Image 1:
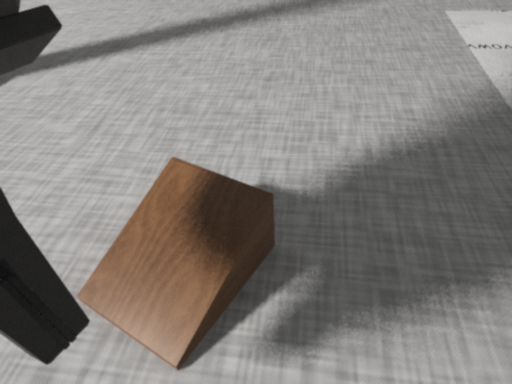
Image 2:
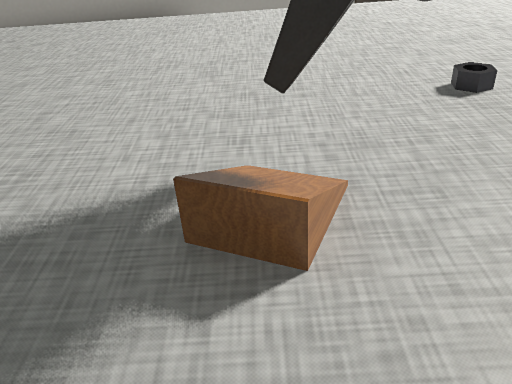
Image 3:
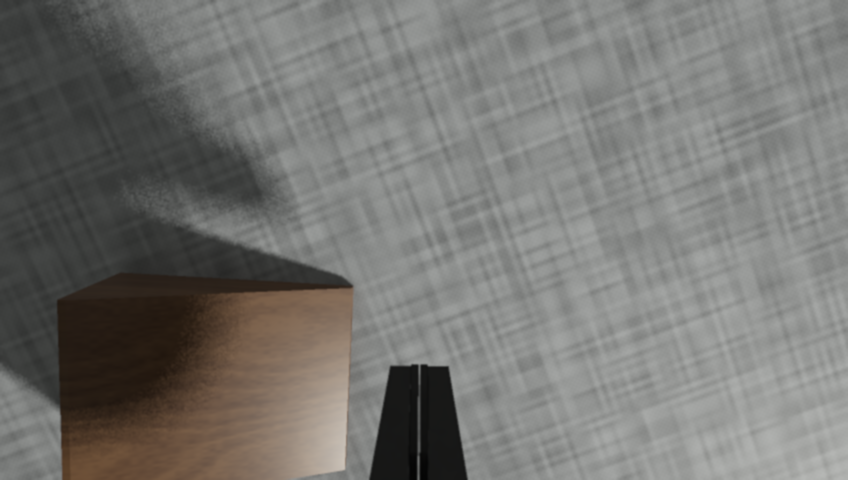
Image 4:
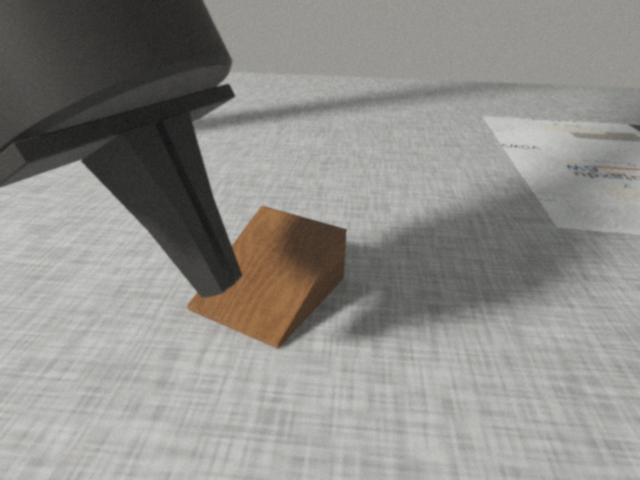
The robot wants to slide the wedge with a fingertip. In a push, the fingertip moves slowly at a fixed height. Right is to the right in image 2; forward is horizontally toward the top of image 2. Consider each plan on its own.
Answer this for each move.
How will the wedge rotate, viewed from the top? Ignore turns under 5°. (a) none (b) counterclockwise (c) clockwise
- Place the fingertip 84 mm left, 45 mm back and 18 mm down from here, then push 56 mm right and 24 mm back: b
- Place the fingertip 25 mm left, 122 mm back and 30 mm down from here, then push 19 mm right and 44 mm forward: b
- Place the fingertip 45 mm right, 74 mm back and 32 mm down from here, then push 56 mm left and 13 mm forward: a
